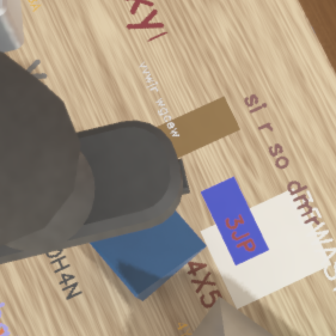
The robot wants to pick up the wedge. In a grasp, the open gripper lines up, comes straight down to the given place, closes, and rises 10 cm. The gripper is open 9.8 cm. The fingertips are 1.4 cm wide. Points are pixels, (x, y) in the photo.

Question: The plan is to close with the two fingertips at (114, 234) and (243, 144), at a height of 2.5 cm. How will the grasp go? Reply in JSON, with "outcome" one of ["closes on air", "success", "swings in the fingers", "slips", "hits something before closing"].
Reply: {"outcome": "hits something before closing"}
